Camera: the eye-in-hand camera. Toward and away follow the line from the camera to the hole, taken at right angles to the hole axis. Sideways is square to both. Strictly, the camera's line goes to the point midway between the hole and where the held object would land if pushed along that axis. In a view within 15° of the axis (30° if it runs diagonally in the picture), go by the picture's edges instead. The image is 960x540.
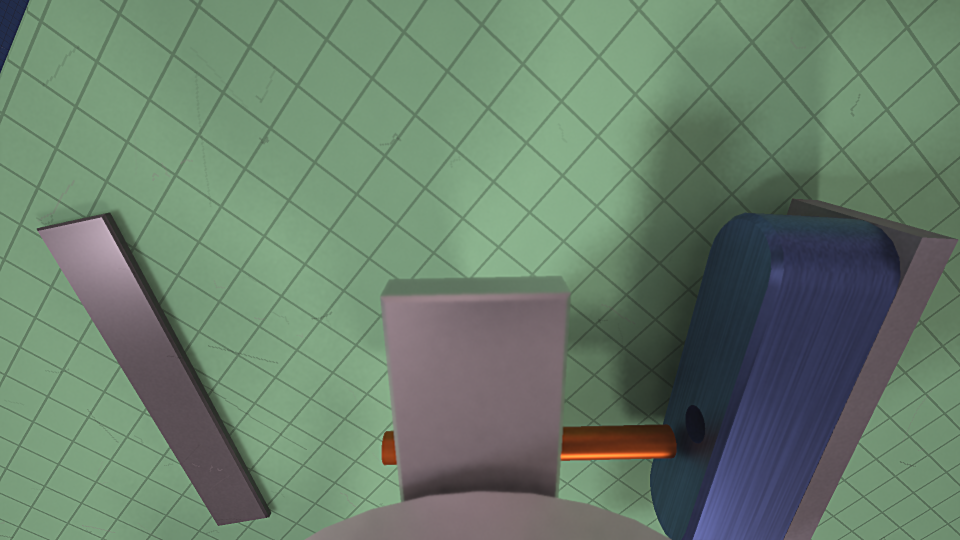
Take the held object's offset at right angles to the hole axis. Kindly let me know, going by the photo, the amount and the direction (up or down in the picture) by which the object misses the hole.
Down, 4 mm
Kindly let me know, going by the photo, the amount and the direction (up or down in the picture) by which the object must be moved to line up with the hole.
Up, 4 mm
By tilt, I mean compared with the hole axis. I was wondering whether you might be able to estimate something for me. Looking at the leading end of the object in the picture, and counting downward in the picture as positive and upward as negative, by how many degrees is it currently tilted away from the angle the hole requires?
-3°
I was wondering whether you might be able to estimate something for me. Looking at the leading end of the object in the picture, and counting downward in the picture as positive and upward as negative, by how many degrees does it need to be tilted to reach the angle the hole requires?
+3°
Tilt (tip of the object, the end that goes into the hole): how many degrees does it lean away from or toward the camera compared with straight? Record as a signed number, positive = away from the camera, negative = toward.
-3°
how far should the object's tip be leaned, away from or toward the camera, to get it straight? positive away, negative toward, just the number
+3°
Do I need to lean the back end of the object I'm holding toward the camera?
Yes.
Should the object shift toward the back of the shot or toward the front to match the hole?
Toward the front
